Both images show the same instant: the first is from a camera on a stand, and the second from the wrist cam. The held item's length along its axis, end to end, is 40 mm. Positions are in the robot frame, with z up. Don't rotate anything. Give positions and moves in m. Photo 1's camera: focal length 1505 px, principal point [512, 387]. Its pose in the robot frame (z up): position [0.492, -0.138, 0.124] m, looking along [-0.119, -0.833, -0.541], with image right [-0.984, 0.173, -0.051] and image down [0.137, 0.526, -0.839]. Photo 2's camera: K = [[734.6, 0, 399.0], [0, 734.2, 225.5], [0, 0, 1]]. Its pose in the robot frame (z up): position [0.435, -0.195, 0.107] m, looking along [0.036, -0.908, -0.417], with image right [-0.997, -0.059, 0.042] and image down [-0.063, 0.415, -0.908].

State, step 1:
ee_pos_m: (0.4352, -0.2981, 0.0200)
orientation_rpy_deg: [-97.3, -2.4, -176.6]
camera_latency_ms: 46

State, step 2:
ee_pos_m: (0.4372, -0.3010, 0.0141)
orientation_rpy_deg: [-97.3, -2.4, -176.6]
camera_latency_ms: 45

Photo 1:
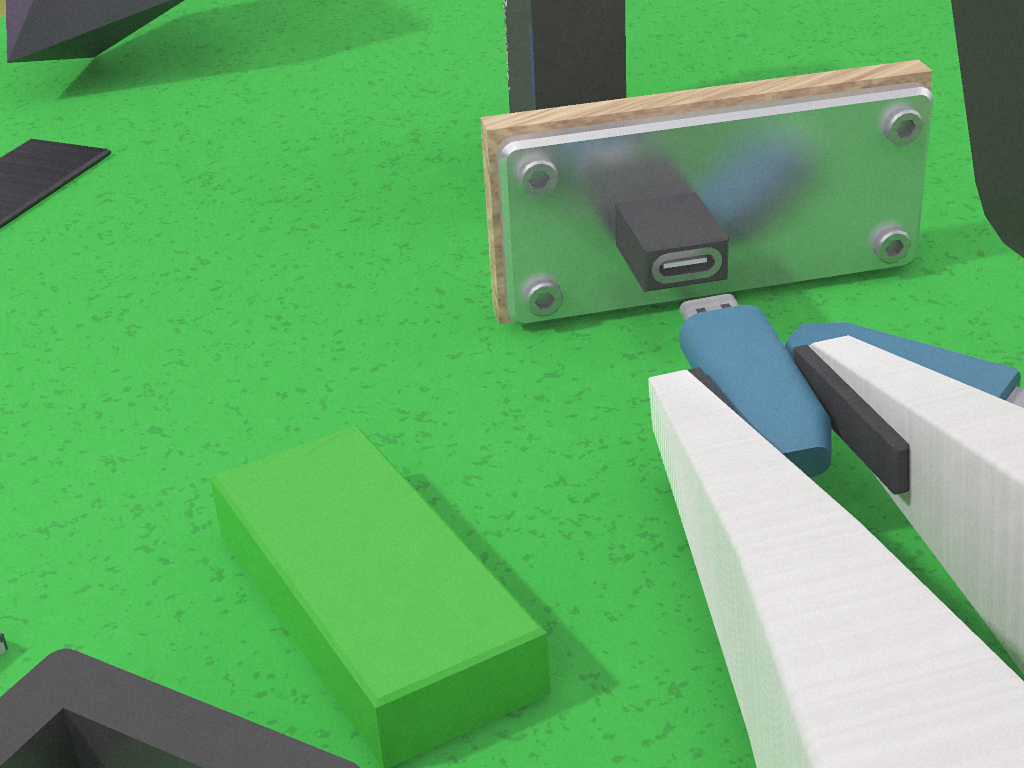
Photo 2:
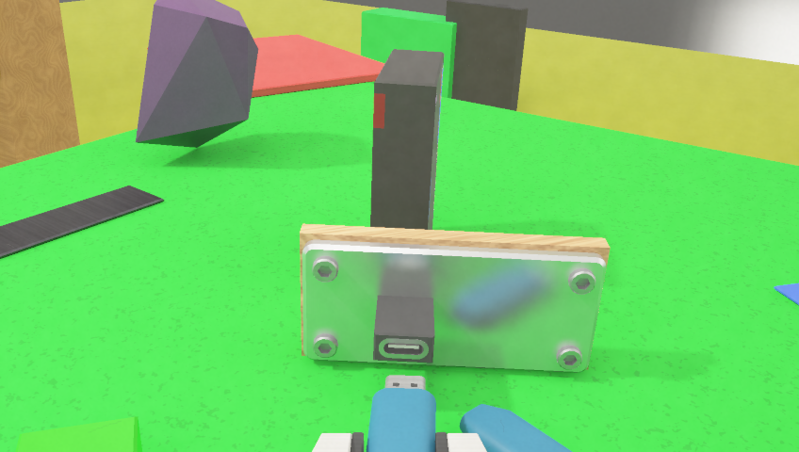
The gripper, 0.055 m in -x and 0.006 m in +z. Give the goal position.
(0.3822, -0.3010, 0.0201)
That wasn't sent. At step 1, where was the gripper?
(0.4352, -0.2981, 0.0200)
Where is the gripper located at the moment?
(0.4372, -0.3010, 0.0141)
